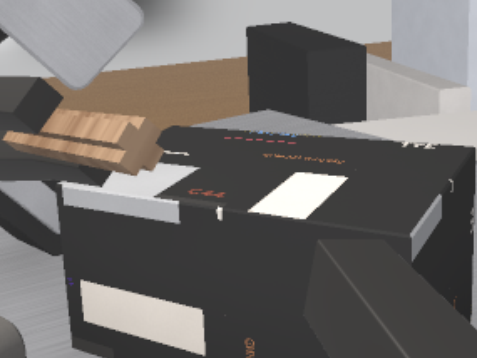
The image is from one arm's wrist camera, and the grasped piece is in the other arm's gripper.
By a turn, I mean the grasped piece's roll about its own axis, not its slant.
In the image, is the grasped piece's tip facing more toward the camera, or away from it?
toward
